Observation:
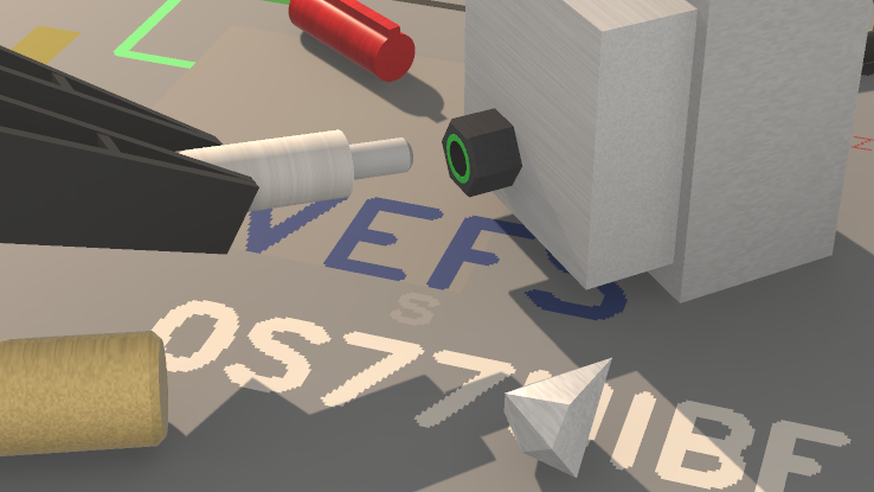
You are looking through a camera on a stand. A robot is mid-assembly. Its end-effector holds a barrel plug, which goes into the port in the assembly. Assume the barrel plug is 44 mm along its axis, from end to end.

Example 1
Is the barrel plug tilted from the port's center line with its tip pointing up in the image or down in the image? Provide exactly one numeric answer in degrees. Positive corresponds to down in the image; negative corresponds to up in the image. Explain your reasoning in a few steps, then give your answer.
Tip at x=408, y=154
20 mm back along its center line: x=286, y=171
If it were straight, that would be at x=290, y=184
The difference has a component of 13.5 px up in the image
At about 6.57 px/mm, that's 13.5 / 6.57 = 2.1 mm
Its rear end leans asin(2.1 / 20) = 6° that way, so its tip points down in the image
Answer: +6
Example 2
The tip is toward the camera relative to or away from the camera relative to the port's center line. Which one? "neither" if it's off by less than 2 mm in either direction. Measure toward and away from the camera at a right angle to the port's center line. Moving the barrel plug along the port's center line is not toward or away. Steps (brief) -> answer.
Tip at x=408, y=154, port at x=458, y=158
Gap along the axis ≈ 9.7 mm
Pushed straight in, it lands at x=463, y=140
Its miss has a component of 10.1 px toward the camera
Scale that way ≈ 2.43 px/mm
Offset = 10.1 / 2.43 = 4.2 mm
Answer: toward
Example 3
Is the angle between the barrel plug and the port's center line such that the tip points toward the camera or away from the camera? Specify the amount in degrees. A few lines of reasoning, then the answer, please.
If it were straight, the barrel plug would be seen about 69° from end-on
It's seen about 70° from end-on
Its rear end leans 70 - 69 = 1° away from the camera, so its tip points toward the camera
Answer: toward, 1 deg
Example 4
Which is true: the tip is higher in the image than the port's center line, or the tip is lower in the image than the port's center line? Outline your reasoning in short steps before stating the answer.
Tip at x=408, y=154, port at x=458, y=158
Gap along the axis ≈ 9.7 mm
Pushed straight in, it lands at x=463, y=140
Its miss has a component of 16.6 px up in the image
Scale that way ≈ 6.23 px/mm
Offset = 16.6 / 6.23 = 2.7 mm
Answer: higher
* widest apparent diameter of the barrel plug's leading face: 24 px
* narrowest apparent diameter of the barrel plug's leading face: 8 px
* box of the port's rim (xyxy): [449, 140, 466, 176]
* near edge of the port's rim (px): x=465, y=157
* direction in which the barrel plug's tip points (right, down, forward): [0.91, -0.15, 0.39]
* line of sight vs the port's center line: 67 deg
